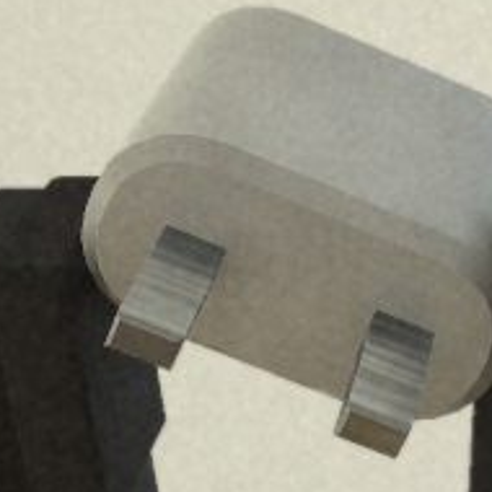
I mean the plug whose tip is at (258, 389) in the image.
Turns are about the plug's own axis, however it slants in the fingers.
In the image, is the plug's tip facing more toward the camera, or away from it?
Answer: Toward
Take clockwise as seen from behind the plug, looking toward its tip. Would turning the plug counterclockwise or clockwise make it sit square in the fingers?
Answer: Clockwise
